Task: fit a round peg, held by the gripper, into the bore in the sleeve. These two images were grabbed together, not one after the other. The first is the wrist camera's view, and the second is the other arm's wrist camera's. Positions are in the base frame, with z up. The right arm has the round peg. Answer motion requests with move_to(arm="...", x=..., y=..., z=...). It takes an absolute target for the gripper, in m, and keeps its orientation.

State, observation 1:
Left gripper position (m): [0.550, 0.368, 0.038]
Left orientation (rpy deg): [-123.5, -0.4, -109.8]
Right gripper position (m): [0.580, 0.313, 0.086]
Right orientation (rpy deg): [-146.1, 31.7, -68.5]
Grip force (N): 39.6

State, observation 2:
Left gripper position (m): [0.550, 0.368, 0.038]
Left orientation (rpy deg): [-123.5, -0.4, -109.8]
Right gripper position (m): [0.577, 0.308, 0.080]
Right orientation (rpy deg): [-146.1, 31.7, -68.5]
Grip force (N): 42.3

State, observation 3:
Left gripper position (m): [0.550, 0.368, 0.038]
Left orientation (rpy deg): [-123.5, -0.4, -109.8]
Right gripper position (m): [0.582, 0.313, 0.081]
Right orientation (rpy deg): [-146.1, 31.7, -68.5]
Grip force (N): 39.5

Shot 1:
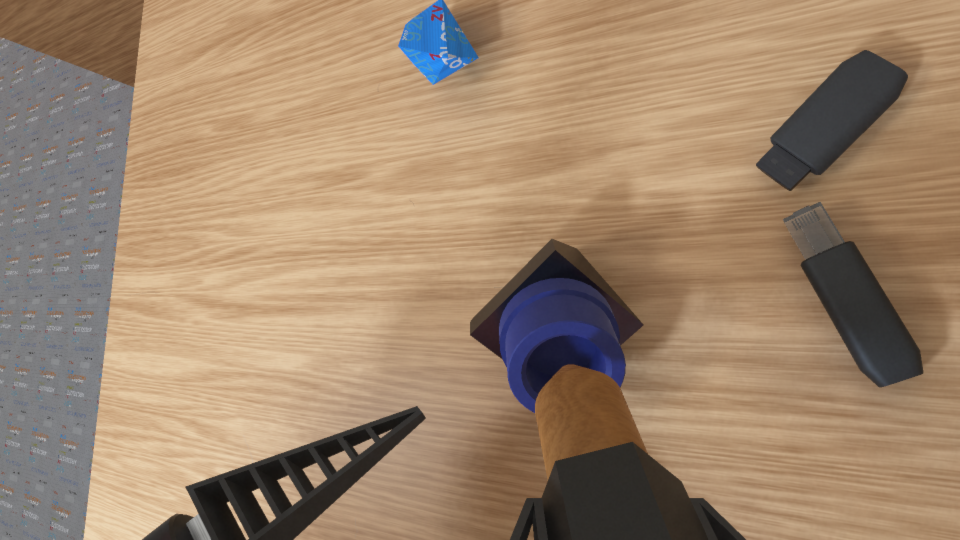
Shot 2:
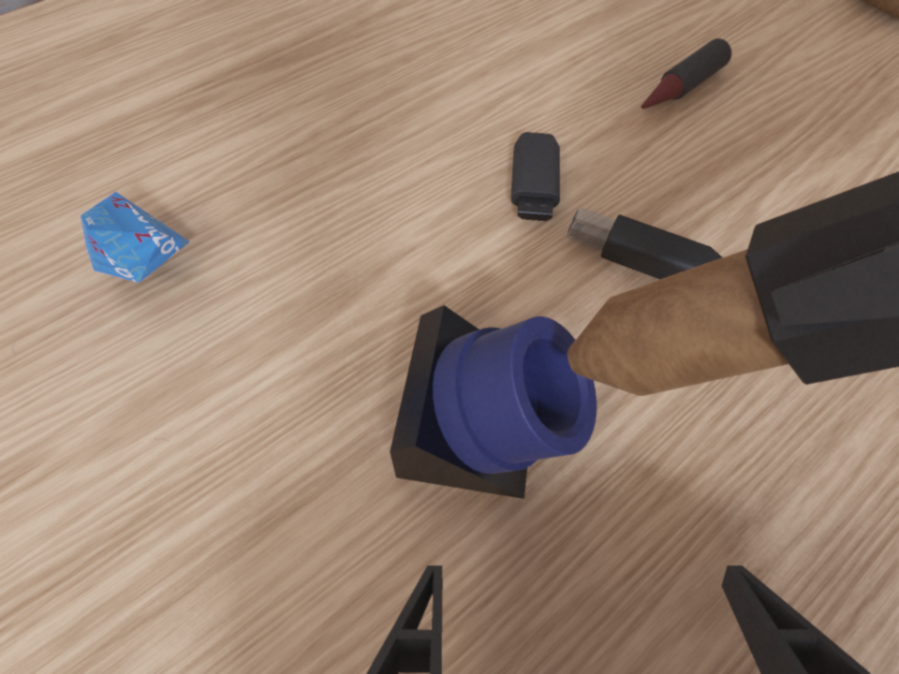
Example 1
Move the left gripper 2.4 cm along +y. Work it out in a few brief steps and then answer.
Now at [0.550, 0.368, 0.038]
Move by [0.000, 0.024, 0.000]
x: 0.550 + 0.000 = 0.550
y: 0.368 + 0.024 = 0.392
z: 0.038 + 0.000 = 0.038
=> move_to(arm="left", x=0.550, y=0.392, z=0.038)

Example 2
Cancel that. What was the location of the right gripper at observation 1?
[0.580, 0.313, 0.086]
